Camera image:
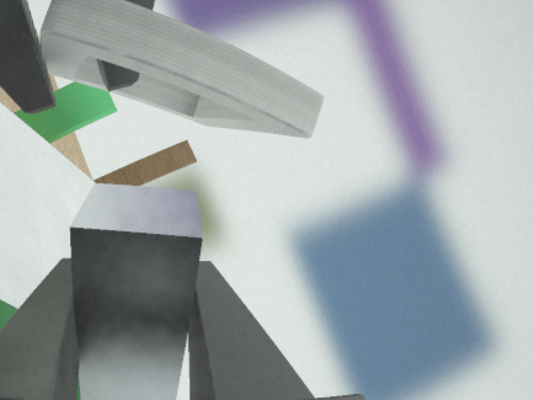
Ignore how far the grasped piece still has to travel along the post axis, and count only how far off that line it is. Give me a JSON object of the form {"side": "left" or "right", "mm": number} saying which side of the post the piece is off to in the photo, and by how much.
{"side": "right", "mm": 0.8}
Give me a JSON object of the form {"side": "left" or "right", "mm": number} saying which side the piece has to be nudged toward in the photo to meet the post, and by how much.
{"side": "left", "mm": 0.8}
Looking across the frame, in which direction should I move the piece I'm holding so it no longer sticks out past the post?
To the left.
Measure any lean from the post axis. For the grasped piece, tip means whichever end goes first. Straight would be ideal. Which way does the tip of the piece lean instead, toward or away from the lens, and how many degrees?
Toward the lens, 15°
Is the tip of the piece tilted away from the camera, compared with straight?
No
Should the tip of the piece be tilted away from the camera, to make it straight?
Yes
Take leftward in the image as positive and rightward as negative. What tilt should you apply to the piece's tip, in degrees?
-15°
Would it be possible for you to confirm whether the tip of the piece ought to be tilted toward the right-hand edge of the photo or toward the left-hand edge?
It ought to be tilted toward the right-hand edge.
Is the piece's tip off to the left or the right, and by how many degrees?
The left, 15°
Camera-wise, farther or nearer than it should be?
Nearer
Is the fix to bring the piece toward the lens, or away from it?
Away from the lens, 4.0 mm.
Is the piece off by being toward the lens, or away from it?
Toward the lens, 4.0 mm.
